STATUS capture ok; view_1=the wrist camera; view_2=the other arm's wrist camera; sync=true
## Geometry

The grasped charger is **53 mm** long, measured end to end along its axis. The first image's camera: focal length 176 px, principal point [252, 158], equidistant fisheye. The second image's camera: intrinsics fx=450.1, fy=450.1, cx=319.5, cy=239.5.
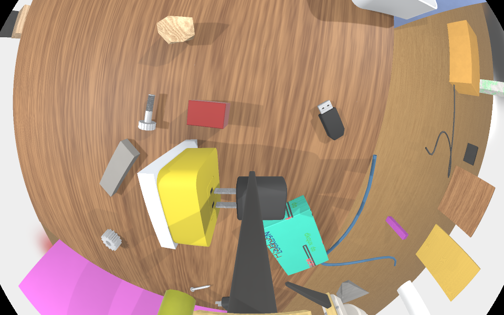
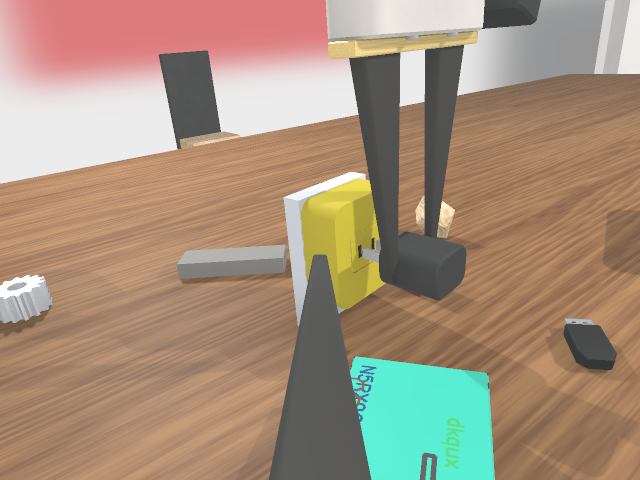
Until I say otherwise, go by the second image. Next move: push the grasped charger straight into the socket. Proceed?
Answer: Yes. It's lined up and straight, so slide it straight in.
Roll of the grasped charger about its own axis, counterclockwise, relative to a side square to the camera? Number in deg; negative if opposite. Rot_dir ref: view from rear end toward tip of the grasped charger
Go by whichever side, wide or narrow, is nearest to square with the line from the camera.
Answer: 30
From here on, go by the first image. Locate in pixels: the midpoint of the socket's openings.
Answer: [212, 197]
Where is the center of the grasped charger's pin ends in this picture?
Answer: [215, 197]
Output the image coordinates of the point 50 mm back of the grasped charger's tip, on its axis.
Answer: [280, 198]
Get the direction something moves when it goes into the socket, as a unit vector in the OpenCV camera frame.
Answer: [-1.00, 0.00, 0.00]
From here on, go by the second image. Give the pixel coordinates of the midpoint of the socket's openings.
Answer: [366, 247]
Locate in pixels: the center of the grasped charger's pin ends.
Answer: [369, 248]
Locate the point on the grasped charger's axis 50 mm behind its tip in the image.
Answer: [447, 271]
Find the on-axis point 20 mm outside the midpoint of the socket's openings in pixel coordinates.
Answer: [394, 255]
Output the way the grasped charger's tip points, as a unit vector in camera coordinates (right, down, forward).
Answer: [-0.73, -0.22, 0.65]
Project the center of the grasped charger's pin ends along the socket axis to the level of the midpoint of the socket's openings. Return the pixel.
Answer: [366, 247]
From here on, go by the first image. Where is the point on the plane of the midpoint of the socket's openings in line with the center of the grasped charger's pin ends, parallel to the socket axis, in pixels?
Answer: [212, 197]
